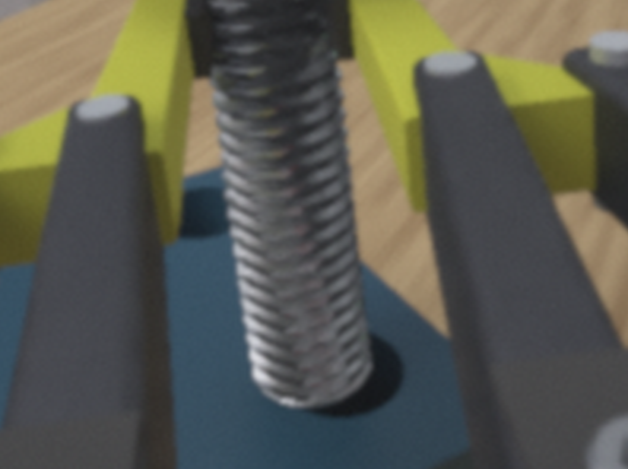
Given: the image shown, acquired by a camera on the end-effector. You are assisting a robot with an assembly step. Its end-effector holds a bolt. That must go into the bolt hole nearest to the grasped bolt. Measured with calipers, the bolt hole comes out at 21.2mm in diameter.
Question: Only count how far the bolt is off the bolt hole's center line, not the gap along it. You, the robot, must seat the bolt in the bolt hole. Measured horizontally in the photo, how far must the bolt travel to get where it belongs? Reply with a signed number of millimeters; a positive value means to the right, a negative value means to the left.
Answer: +4 mm

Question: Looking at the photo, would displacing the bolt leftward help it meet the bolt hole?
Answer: No

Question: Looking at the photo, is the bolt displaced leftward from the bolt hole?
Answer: Yes

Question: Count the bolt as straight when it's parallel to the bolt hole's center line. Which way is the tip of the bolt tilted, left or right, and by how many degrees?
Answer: Right, 3 degrees
